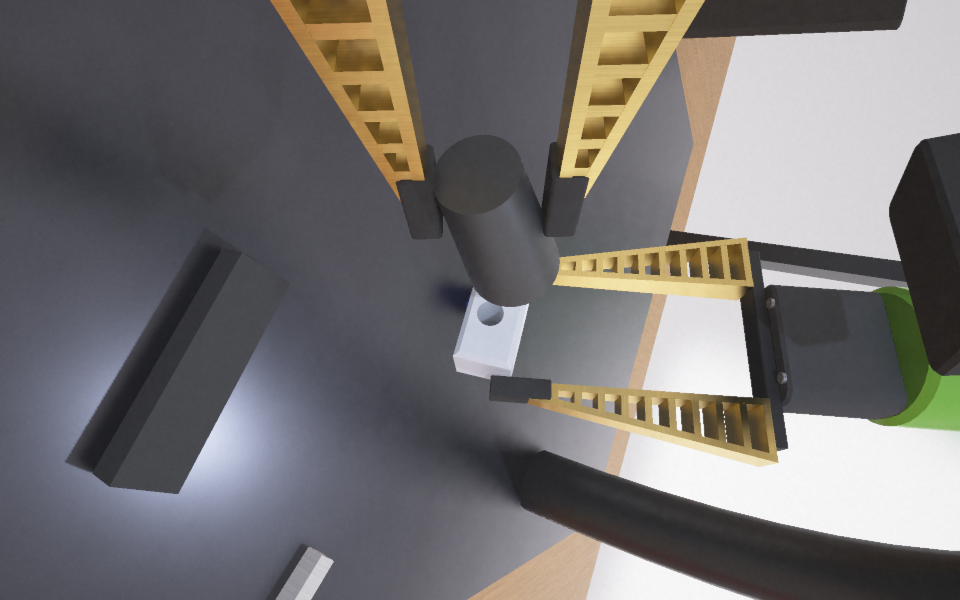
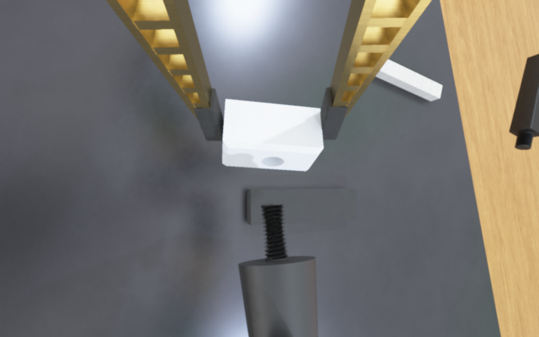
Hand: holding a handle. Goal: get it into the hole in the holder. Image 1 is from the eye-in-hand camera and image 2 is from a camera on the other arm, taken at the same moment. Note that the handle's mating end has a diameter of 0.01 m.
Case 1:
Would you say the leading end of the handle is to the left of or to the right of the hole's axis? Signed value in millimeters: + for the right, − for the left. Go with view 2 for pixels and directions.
-0.4
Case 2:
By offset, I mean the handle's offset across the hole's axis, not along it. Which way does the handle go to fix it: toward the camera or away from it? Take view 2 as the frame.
Away from the camera, 12.6 mm.
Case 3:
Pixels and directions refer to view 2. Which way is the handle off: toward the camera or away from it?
Toward the camera, 12.6 mm.
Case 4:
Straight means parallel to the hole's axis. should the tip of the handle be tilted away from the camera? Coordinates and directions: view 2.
yes
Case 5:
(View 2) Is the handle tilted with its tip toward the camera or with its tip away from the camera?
It's tilted 11.1° with its tip toward the camera.
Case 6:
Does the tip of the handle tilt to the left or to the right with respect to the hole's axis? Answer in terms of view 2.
left
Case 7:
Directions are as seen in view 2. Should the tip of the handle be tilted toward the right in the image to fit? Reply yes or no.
yes
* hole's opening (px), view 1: (490, 313)
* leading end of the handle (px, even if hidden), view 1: (523, 287)
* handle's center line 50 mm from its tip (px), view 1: (496, 224)
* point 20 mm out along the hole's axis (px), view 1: (489, 293)
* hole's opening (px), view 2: (272, 161)
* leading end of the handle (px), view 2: (272, 204)
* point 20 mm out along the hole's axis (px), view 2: (272, 200)
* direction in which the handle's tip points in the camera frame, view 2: [-0.09, -0.98, 0.20]
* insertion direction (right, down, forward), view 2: [0.00, -0.92, 0.38]
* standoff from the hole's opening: 25.5 mm
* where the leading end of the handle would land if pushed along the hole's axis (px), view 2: (271, 150)
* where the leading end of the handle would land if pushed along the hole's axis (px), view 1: (520, 314)
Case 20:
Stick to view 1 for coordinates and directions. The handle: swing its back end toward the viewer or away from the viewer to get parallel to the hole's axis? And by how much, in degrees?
away, 4.5°
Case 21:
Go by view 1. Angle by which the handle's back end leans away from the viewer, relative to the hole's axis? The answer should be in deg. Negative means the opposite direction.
-4.5
